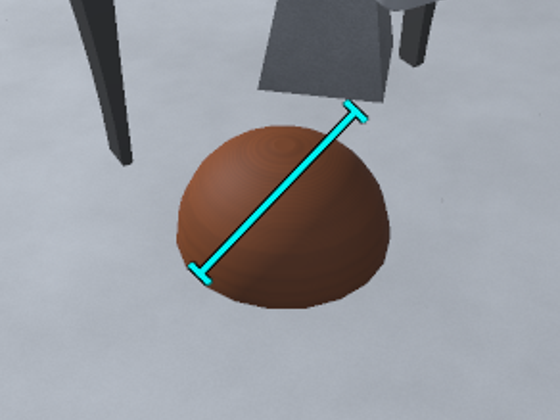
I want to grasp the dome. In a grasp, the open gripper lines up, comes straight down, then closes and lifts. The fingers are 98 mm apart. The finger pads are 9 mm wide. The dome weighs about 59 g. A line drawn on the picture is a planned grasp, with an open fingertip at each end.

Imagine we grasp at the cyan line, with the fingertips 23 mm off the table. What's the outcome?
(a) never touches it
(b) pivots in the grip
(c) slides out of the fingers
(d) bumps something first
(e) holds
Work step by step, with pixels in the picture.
Open fingertips: (199, 273) and (355, 111)
Way in: clear.
The fingers overlap it by 14 mm from their tips.
They meet a corner or a slope.
That's too steep for friction to hold.
Answer: c
